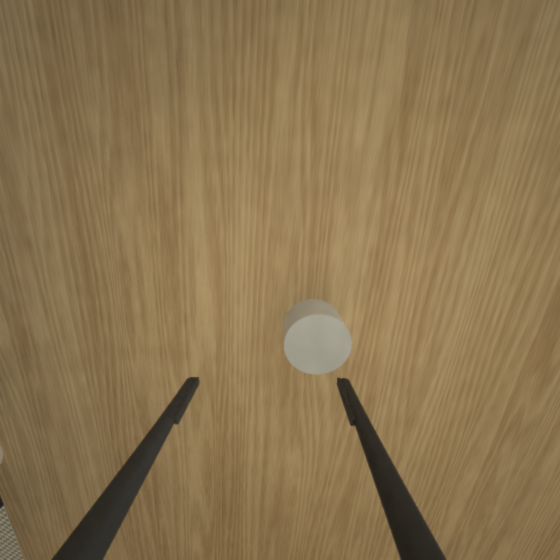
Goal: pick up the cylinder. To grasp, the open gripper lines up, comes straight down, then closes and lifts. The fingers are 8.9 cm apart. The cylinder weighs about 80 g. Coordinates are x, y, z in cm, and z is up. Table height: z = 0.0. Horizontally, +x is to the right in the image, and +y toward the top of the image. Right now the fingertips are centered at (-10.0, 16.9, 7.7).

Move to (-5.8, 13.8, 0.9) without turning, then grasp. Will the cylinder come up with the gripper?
No

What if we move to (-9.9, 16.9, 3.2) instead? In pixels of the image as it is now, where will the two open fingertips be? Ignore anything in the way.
(220, 342) and (324, 342)

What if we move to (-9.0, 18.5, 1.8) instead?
(233, 317) and (333, 318)

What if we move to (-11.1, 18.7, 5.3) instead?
(195, 336) and (316, 336)

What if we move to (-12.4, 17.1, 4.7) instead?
(183, 350) and (296, 350)
